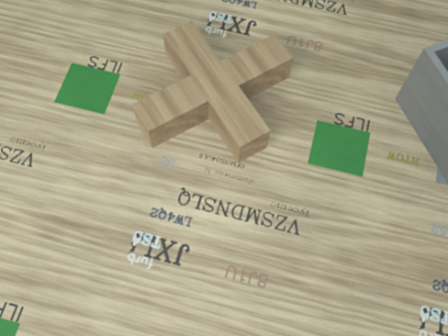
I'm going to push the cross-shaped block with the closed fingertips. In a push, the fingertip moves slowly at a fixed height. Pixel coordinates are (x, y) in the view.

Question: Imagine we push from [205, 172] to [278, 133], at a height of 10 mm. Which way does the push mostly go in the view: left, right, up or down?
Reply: right

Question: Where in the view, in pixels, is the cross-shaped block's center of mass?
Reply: [214, 90]

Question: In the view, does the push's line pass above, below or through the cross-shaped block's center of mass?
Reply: Below it

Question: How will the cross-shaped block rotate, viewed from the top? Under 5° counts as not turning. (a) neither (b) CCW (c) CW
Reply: b
